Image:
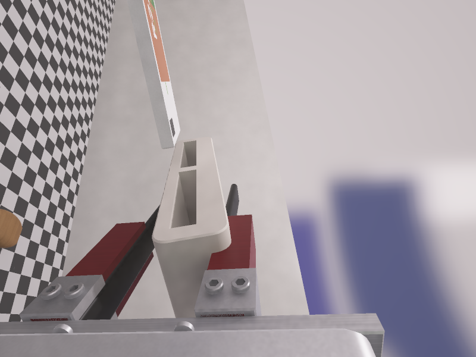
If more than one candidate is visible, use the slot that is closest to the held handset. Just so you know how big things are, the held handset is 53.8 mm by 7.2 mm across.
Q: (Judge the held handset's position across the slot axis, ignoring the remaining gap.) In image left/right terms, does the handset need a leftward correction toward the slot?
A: No
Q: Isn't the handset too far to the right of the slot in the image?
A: No
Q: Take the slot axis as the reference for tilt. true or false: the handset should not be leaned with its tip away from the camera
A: false
